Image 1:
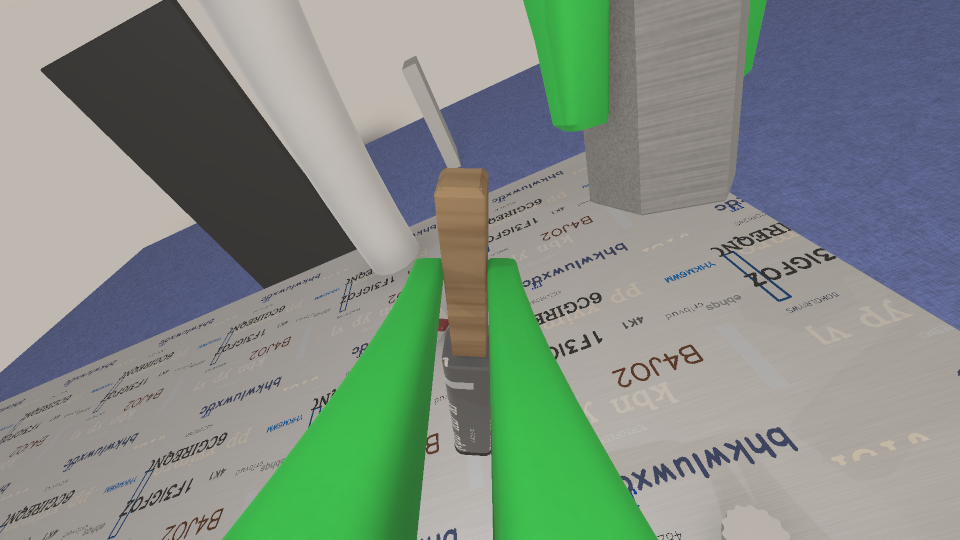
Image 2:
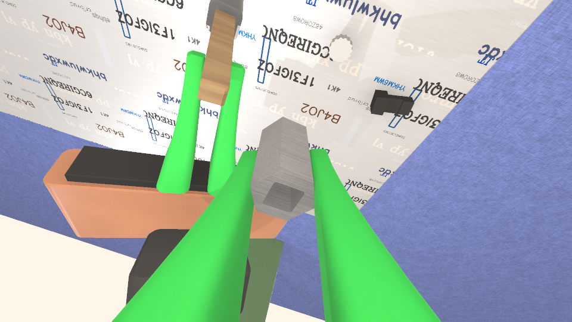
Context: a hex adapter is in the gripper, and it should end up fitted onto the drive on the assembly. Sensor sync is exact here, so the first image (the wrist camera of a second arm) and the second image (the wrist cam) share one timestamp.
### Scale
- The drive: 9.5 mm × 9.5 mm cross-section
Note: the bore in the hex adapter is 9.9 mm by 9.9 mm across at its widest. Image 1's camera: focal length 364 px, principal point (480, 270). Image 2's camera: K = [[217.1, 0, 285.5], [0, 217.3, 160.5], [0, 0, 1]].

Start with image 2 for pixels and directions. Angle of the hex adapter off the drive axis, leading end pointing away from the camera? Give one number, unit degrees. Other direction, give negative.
20
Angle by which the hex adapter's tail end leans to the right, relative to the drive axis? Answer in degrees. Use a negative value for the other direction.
-8
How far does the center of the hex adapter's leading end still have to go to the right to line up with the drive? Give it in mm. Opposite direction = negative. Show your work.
Leading end at (285, 139), drive at (212, 95)
Gap along the axis ≈ 3.8 mm
Pushed straight on, it lands at (284, 132)
Its miss has a component of 70.7 px to the right
Scale that way ≈ 2.56 px/mm
Offset = 70.7 / 2.56 = 27.6 mm
Final answer: -27.6
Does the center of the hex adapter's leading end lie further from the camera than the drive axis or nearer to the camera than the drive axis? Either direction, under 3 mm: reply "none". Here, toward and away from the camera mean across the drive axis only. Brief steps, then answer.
Image 2: leading end at (285, 139), drive at (212, 95)
Image 1: leading end at (660, 189), drive at (462, 177)
Let g be the gap along the axis, d the offset away from image 2's camera, and s the offset to the right in image 2
s ≈ 27.7 mm
In image 2 it looks 10.8 mm out along the axis: 0.65 g + 0.73 d - 0.19 s = 10.8
In image 1 it looks -3.1 mm out along the axis: 0.87 g - 0.49 d + 0.1 s = -3.1
Solving: g = 3.8 mm, d = 18.7 mm
Final answer: further
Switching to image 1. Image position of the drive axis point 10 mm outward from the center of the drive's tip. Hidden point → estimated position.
(459, 123)
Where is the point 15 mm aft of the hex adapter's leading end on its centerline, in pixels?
(659, 84)
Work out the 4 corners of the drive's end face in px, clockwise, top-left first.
(443, 166), (484, 167), (481, 189), (437, 188)
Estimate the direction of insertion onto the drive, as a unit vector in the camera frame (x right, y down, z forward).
[0.01, 0.71, 0.70]
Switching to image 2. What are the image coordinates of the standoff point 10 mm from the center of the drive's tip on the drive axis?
(209, 115)
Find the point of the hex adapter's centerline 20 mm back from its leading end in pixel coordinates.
(284, 167)
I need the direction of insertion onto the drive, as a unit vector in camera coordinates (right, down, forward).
[-0.08, -0.83, 0.55]
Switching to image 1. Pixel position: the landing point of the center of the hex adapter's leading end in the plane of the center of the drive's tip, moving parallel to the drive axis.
(652, 210)
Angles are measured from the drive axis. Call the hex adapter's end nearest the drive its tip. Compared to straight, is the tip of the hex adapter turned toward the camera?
Yes
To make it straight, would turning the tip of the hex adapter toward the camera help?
No
